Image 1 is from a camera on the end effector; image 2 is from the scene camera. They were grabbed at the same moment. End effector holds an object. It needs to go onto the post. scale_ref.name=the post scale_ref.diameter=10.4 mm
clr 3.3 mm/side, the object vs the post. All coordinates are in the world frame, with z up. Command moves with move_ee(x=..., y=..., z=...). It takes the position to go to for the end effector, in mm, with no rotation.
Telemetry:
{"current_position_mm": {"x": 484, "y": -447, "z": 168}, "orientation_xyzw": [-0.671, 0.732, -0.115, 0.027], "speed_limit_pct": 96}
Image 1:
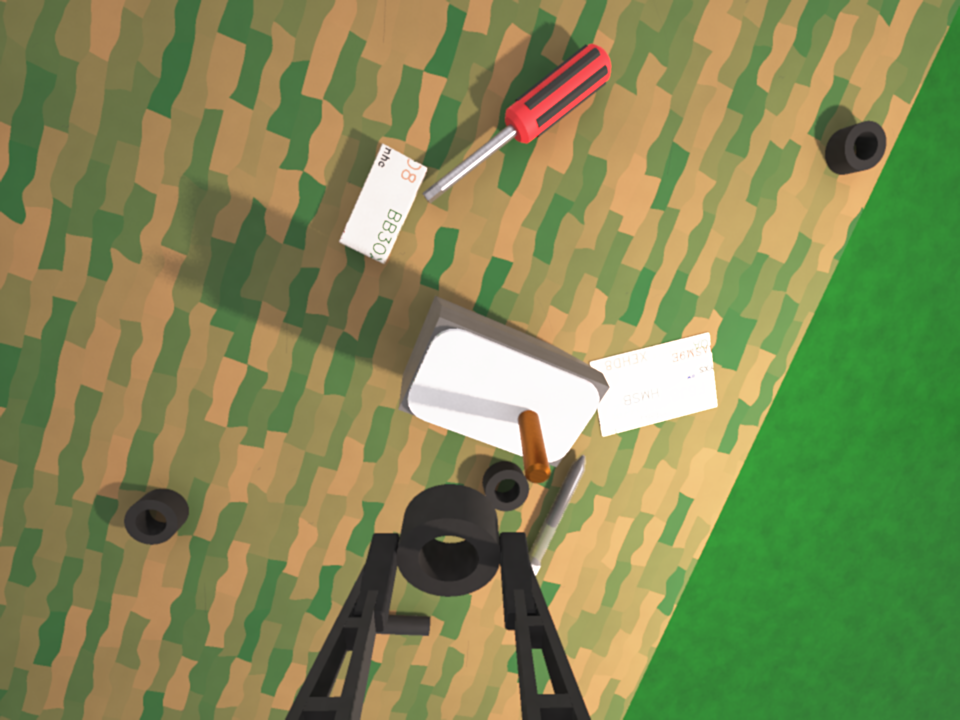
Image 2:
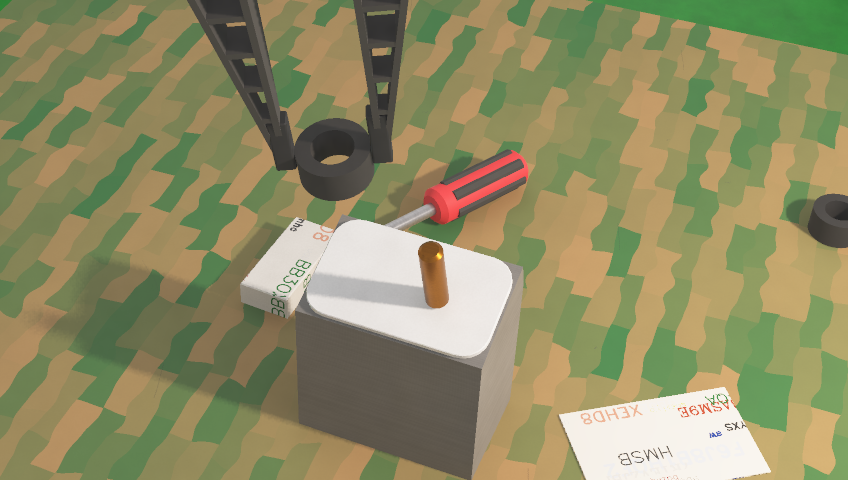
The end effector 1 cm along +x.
move_ee(x=494, y=-447, z=168)
